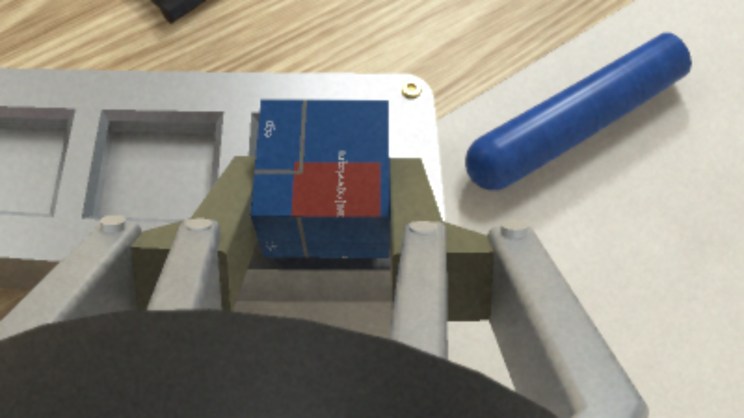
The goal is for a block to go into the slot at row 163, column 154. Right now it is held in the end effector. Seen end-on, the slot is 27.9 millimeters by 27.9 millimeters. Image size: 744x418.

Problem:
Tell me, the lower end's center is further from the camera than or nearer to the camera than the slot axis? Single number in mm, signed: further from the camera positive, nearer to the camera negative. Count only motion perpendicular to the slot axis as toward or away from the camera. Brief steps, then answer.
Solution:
Lower end at (327,202), slot at (154,163)
Gap along the axis ≈ 8.7 mm
Pushed straight in, it lands at (327,220)
Its miss has a component of 80.9 px nearer to the camera
Scale that way ≈ 3.65 px/mm
Offset = 80.9 / 3.65 = 22.2 mm
Final answer: -22.2

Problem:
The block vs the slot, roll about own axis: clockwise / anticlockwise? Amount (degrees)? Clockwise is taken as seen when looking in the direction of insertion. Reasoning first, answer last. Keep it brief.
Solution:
Across its lower end, its midline runs from (267,201) to (388,202)
Matched to the slot, that would run from (267,203) to (388,200)
So it's rolled about 2° clockwise
Final answer: clockwise, 2°

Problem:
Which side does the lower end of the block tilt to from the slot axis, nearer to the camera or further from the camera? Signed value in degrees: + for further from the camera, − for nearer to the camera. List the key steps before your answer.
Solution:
If it were straight, the block would be seen about 29° from end-on
It's seen about 26° from end-on
Its rear end leans 29 - 26 = 3° nearer to the camera, so its lower end points further from the camera
Final answer: 3

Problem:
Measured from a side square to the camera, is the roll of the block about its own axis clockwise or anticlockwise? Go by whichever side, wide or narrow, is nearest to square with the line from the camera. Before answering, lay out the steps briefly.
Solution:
Across its lower end, its midline runs from (267,201) to (388,202)
Square to the camera, that would run from (267,208) to (387,195)
So it's rolled about 8° clockwise
Final answer: clockwise

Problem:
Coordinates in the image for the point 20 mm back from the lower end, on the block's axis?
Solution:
(322,158)

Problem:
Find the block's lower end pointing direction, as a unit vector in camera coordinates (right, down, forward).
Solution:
[0.00, 0.61, 0.79]

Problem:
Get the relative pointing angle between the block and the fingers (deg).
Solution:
47°

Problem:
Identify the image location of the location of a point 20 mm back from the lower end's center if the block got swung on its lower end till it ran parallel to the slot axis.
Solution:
(329,153)
